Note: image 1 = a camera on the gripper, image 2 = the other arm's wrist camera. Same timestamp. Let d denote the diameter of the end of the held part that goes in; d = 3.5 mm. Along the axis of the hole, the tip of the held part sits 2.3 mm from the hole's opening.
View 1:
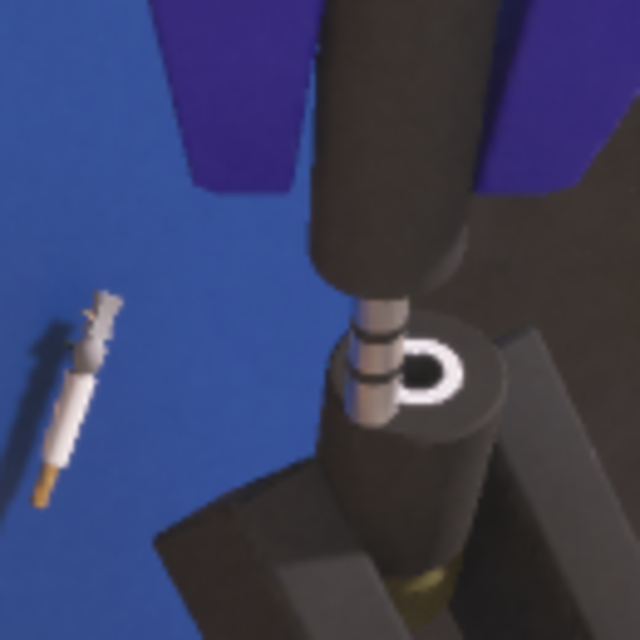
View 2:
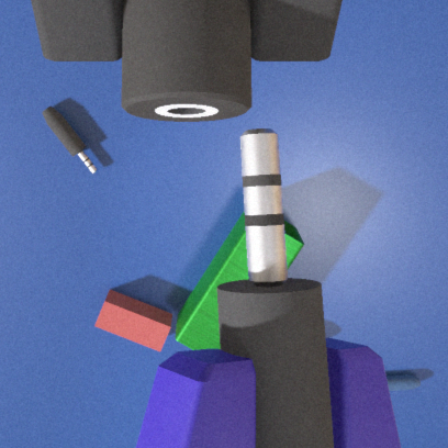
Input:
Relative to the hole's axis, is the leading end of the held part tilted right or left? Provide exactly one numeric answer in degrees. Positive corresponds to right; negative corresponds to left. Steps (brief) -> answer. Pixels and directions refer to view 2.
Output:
Leading end at (258, 130)
20 mm back along its center line: (273, 354)
If it were straight, that would be at (263, 356)
The difference has a component of 10.6 px right
At about 11.48 px/mm, that's 10.6 / 11.48 = 0.9 mm
Its rear end leans asin(0.9 / 20) = 3° that way, so its leading end points left
Answer: -3
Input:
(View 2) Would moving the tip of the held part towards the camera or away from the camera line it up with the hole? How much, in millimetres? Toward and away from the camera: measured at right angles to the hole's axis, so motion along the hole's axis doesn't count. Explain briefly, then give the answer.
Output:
View 2: leading end at (258, 130), hole at (186, 110)
View 1: leading end at (370, 411), hole at (417, 371)
Let g be the gap along the axis, d the offset away from view 2's camera, and s the offset to the right in view 2
s ≈ 6.8 mm
In view 2 it looks 1.8 mm out along the axis: 0.98 g + 0.2 d - 0.01 s = 1.8
In view 1 it looks -2.6 mm across the axis (right is positive): -0.8 d - 0.6 s = -2.6
Solving: g = 2.3 mm, d = -1.8 mm
Answer: 1.8 mm away
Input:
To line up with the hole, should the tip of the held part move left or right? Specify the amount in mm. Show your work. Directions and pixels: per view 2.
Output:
Leading end at (258, 130), hole at (186, 110)
Gap along the axis ≈ 2.3 mm
Pushed straight in, it lands at (258, 105)
Its miss has a component of 71.5 px right
Scale that way ≈ 10.51 px/mm
Offset = 71.5 / 10.51 = 6.8 mm
Answer: 6.8 mm left
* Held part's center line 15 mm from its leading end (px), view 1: (386, 231)
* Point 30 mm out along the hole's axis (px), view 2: (186, 441)
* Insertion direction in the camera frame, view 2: [0.00, -0.99, 0.15]
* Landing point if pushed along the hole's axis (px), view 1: (366, 435)
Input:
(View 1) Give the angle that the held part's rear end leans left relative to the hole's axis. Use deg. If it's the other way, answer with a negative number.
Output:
3
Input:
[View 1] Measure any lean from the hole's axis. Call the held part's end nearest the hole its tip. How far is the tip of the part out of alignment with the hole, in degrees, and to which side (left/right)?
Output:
3 degrees, right
